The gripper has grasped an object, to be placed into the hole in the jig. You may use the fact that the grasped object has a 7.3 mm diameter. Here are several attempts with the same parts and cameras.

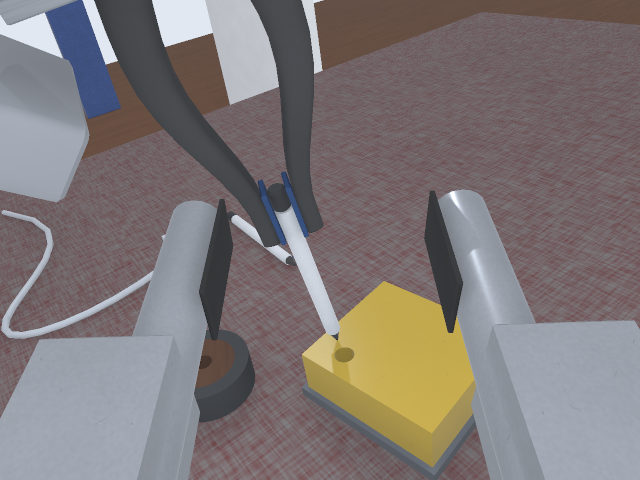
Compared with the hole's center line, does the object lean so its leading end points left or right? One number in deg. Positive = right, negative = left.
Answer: +8.0

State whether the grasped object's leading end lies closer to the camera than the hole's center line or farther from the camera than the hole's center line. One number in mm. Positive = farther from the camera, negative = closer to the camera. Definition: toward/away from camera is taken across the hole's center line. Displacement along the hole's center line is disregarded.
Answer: +10

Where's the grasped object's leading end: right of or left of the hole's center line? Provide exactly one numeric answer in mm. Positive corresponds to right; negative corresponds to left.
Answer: -2

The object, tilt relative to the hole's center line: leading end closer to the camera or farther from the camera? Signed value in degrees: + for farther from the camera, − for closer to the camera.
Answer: +9.1

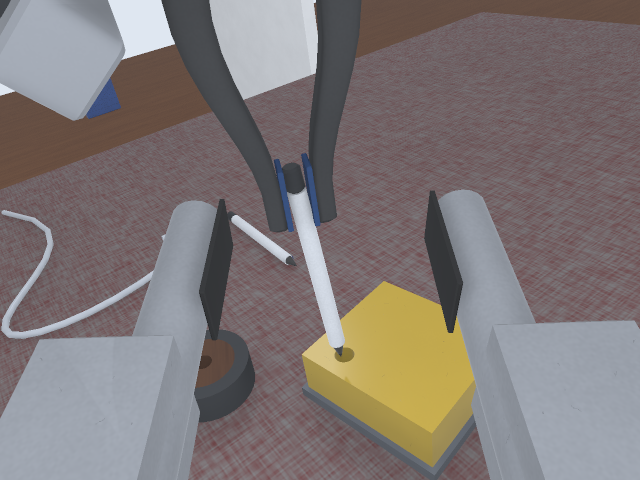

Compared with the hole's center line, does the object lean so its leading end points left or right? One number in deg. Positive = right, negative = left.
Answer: +4.2

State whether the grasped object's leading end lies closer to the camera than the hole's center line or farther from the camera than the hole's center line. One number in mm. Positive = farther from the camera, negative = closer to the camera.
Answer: -7

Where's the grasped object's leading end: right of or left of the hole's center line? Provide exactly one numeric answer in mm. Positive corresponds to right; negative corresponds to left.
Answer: -2

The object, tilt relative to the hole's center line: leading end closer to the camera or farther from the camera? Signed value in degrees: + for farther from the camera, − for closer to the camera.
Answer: +0.2
